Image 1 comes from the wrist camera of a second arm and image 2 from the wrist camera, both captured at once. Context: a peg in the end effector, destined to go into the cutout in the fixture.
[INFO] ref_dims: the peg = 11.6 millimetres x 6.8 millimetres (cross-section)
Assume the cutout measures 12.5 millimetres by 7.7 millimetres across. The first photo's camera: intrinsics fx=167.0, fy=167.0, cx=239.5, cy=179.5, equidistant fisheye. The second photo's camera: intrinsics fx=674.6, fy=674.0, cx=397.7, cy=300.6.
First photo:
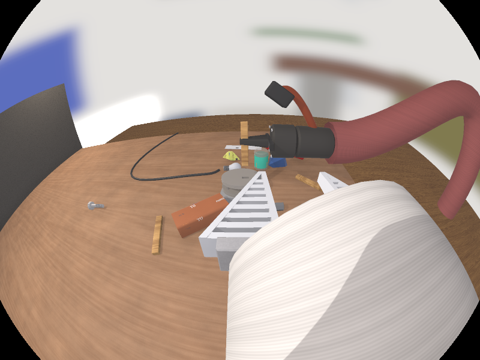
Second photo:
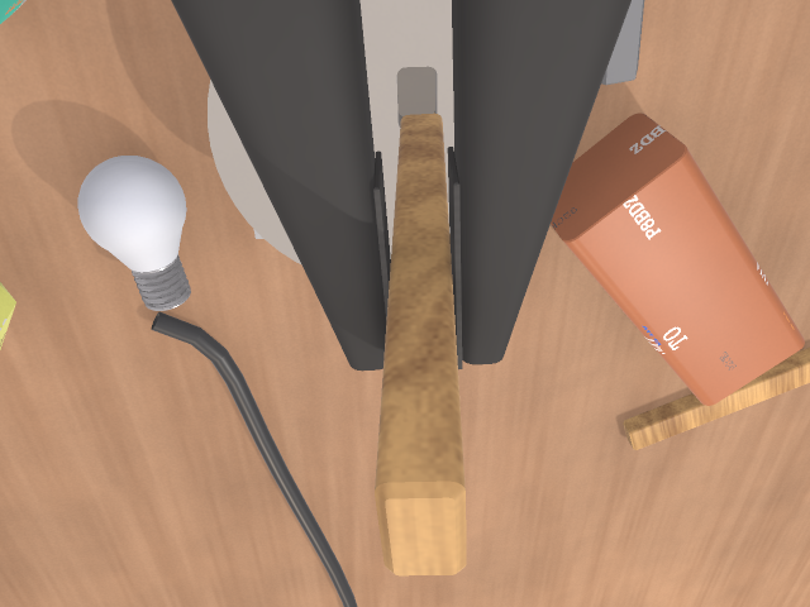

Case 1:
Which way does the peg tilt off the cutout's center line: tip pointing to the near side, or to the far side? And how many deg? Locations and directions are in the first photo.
near side, 1.9°

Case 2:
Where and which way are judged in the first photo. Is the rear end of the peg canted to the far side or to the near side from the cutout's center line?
far side

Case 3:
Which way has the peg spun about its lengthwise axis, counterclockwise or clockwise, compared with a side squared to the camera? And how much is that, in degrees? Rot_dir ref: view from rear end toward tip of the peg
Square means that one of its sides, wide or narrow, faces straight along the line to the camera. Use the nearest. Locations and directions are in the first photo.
Can't tell exactly from this view: probably between 41.0° clockwise and 27.0° counterclockwise. I'd look again from closer, or from another side.

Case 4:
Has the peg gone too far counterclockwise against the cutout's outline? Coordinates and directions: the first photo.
Yes

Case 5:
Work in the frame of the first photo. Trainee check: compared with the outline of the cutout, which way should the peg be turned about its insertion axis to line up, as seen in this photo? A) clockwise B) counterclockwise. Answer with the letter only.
A

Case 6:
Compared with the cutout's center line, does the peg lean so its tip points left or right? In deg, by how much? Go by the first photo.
left, 0.1°
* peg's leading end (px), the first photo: (245, 165)
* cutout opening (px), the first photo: (245, 177)
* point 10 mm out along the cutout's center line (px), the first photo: (245, 172)
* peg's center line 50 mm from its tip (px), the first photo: (244, 136)
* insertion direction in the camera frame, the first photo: [0.03, 0.89, 0.44]
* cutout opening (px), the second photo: (417, 99)
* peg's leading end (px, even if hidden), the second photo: (422, 145)
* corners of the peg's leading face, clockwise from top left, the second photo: (405, 118), (437, 116), (439, 172), (409, 174)
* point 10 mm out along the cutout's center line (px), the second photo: (418, 118)
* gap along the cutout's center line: 2.24 cm
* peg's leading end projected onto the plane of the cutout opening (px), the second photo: (419, 99)
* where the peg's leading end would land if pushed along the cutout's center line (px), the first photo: (245, 177)
